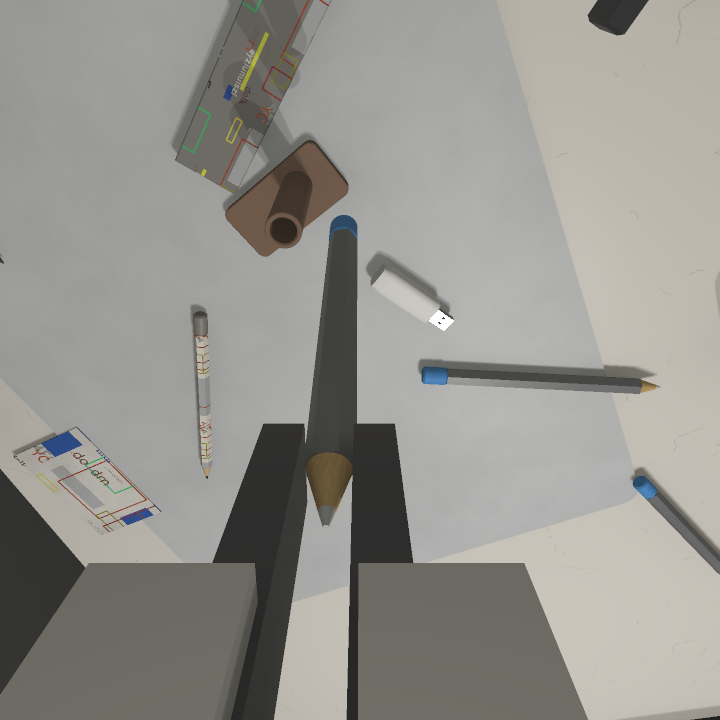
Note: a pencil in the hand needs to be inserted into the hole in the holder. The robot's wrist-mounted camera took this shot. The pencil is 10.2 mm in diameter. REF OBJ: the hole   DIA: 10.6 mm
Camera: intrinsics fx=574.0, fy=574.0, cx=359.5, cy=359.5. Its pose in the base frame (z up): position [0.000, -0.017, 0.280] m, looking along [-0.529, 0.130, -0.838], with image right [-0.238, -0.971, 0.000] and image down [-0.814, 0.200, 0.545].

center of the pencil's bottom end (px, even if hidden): (343, 227)
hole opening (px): (283, 231)
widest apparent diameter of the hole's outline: 28 px
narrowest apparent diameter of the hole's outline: 25 px
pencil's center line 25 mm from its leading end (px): (342, 253)
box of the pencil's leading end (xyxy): [332, 216, 354, 237]
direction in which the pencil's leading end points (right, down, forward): [0.00, -0.55, 0.84]
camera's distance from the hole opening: 23.1 cm
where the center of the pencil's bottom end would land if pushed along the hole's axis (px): (344, 218)
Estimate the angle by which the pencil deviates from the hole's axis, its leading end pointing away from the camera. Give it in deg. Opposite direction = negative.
0.0
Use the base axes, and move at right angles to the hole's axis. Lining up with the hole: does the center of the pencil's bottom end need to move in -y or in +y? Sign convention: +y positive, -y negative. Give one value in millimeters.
24
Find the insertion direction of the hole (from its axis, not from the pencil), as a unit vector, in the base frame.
[0.00, 0.00, -1.00]
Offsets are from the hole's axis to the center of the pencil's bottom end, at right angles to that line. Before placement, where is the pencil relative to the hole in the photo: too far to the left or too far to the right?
It's too far to the right.
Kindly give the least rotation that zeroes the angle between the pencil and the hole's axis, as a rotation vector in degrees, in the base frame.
[0, 0, 0]
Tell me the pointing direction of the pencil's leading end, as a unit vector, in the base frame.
[0.00, 0.00, -1.00]
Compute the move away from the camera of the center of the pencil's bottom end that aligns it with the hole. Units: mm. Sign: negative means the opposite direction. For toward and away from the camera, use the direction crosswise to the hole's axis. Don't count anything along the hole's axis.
10
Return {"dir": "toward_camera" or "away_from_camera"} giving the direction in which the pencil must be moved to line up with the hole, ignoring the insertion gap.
{"dir": "away_from_camera"}
